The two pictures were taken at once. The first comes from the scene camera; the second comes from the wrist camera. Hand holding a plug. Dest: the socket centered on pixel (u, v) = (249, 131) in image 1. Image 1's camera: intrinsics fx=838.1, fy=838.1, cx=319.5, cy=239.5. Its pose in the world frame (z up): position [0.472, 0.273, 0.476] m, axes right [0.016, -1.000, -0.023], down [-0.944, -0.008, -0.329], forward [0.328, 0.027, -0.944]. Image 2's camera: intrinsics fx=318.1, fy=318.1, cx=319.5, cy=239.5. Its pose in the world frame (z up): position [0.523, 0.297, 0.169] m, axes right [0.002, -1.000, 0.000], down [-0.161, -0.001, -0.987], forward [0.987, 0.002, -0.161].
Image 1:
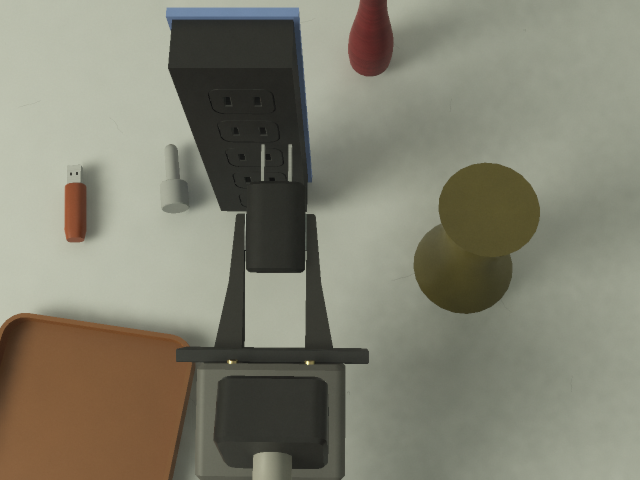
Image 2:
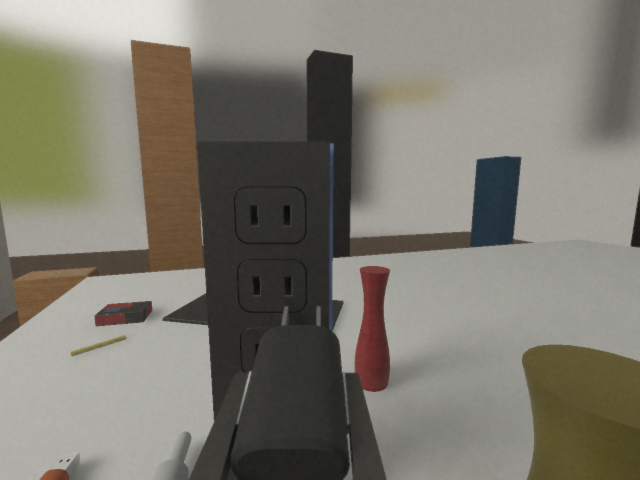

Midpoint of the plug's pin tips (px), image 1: (277,145)
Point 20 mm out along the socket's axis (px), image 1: (247,171)
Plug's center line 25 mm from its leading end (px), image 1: (276,197)
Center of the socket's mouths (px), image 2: (272,286)
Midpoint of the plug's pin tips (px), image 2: (302,312)
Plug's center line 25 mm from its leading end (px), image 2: (298,358)
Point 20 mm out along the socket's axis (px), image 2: (263,304)
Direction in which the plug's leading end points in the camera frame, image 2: [0.00, -0.40, 0.92]
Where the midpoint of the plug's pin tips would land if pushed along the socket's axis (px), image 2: (303,310)
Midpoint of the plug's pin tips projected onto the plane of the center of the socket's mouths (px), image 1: (277,141)
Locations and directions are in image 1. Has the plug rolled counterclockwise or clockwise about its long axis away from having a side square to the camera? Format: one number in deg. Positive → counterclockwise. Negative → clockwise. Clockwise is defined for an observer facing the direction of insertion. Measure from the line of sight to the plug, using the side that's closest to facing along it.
+5
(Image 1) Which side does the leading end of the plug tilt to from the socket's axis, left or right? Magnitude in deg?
2° left
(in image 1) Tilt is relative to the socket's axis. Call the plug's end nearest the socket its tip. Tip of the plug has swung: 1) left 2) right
1
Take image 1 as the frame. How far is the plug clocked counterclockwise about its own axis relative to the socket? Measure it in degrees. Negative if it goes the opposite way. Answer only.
0
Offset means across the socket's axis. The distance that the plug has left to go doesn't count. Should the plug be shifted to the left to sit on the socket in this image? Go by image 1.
Yes
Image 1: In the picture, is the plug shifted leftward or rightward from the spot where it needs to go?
It's shifted rightward.
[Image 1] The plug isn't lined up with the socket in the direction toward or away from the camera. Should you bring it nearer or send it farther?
Nearer
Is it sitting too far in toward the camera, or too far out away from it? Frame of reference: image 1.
Too far out away from it
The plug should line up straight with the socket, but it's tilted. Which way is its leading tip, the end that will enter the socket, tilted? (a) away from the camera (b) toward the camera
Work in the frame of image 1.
b
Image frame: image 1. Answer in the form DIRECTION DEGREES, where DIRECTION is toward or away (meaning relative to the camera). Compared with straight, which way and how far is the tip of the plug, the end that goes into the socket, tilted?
toward 14
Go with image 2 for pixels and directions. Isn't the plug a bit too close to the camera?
No
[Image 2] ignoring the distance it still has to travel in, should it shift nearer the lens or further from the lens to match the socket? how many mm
nearer the lens, 6.2 mm
